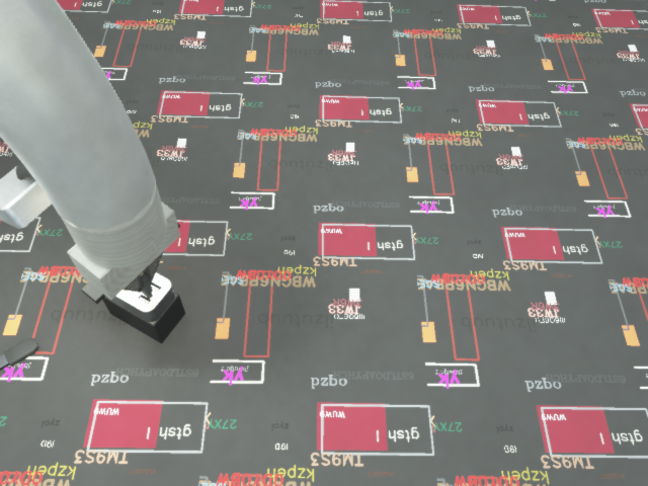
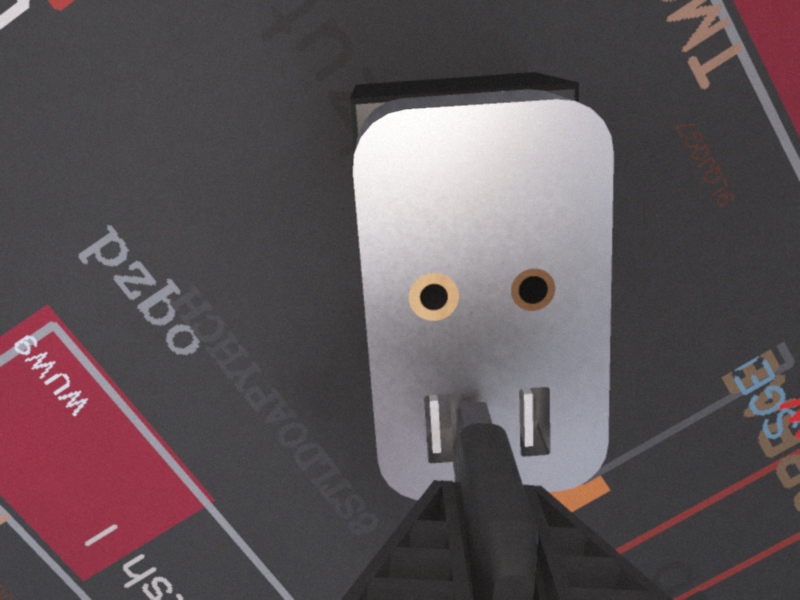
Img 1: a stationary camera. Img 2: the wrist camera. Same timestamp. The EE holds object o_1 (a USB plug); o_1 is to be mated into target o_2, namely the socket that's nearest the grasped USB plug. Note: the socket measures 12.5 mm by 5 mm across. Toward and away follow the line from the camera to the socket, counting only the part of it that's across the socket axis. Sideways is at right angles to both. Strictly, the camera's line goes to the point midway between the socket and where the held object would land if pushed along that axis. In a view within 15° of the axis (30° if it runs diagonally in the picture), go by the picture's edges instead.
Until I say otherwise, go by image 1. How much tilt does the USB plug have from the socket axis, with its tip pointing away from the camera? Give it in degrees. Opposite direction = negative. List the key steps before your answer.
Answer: Tip at [147, 294]
30 mm back along its center line: [140, 278]
If it were straight, that would be at [139, 277]
The difference has a component of 0.5 px towards the camera
At about 0.94 px/mm, that's 0.5 / 0.94 = 0.5 mm
Its back end leans asin(0.5 / 30) = 1° that way, so its tip points away from the camera
Answer: 1
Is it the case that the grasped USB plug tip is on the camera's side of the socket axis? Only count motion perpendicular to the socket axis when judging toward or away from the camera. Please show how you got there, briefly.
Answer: Image 1: tip at [147, 294], socket at [144, 298]
Image 2: tip at [469, 434], socket at [441, 429]
Let g be the gap along the axis, d the offset away from image 1's camera, and s the offset to the right in image 1
s ≈ 3.7 mm
In image 1 it looks 3.3 mm out along the axis: 0.52 g + 0.85 d - 0.01 s = 3.3
In image 2 it looks 1.5 mm out along the axis: 0.47 g - 0.7 d + 0.53 s = 1.5
Solving: g = 2.5 mm, d = 2.4 mm
Answer: no
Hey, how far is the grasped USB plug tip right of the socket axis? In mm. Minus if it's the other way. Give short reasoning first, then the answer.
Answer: Tip at [147, 294], socket at [144, 298]
Gap along the axis ≈ 2.5 mm
Pushed straight in, it lands at [147, 295]
Its miss has a component of 4.2 px right
Scale that way ≈ 1.12 px/mm
Offset = 4.2 / 1.12 = 3.8 mm
Answer: 3.8
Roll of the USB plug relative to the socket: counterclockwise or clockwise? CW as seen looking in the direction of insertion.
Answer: clockwise
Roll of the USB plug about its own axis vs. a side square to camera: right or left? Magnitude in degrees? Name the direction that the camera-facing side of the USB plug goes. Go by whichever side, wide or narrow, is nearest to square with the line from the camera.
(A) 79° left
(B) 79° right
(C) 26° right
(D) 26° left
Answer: C
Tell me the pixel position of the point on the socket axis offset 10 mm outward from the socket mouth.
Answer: [142, 293]
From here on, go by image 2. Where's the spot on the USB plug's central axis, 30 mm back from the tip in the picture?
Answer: [495, 551]
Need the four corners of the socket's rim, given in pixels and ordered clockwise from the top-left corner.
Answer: [423, 395], [454, 393], [458, 461], [428, 463]
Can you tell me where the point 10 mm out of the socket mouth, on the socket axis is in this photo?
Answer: [446, 459]
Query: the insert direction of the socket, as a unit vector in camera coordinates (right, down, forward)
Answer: [-0.03, -0.32, 0.95]
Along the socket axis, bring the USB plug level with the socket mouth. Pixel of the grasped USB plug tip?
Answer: [467, 427]
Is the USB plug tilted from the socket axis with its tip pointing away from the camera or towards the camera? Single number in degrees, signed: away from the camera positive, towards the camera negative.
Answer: -1
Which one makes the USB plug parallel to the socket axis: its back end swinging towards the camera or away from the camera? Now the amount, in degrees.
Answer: towards, 1°
